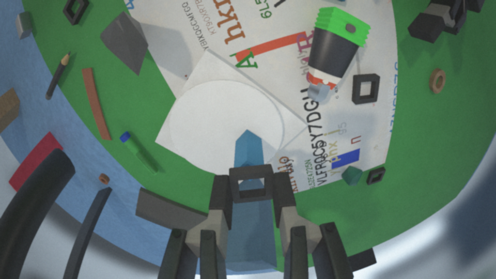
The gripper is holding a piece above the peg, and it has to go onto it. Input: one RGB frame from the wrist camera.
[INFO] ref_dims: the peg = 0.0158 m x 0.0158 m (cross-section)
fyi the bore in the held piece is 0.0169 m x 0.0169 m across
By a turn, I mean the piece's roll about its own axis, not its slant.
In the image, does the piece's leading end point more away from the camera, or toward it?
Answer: Away
